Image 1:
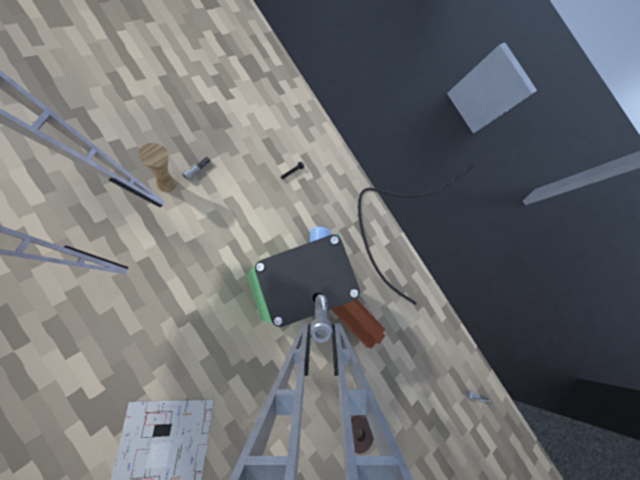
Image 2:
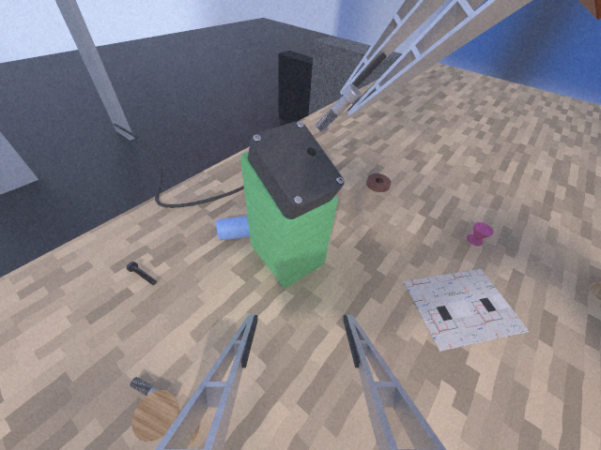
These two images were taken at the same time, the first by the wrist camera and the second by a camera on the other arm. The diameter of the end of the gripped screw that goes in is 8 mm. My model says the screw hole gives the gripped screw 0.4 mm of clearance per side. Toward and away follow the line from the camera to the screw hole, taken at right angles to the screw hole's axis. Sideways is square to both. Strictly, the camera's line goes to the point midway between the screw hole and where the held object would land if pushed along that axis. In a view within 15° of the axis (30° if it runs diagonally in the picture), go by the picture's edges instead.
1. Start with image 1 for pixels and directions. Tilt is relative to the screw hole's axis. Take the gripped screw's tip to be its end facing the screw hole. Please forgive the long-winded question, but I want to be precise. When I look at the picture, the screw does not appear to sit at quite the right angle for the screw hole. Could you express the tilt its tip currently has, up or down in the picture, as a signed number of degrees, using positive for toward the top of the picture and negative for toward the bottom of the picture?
+21°
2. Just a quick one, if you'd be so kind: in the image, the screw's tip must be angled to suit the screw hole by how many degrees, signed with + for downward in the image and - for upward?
+21°
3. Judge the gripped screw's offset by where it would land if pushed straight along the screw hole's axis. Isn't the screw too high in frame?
Yes
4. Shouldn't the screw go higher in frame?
No
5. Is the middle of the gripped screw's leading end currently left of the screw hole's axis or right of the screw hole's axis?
right
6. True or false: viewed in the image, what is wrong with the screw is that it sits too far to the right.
True
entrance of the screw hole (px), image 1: (317, 298)
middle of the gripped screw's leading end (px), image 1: (321, 299)
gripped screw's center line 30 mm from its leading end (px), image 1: (321, 325)
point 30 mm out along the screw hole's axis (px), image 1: (316, 303)
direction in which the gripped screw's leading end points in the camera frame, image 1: [0.00, -0.25, 0.97]
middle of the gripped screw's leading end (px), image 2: (319, 127)
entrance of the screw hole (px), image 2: (311, 151)
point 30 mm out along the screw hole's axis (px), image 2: (324, 127)
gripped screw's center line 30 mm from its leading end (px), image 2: (346, 99)
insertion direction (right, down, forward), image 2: [-0.29, 0.39, 0.87]
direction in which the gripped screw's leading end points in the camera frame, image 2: [-0.60, 0.42, 0.68]
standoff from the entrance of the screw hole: 25.4 mm
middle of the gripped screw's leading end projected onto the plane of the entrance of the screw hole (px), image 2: (309, 148)
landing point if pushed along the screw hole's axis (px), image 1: (322, 295)
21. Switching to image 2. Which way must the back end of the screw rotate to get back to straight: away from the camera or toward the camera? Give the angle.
Toward the camera, 14°
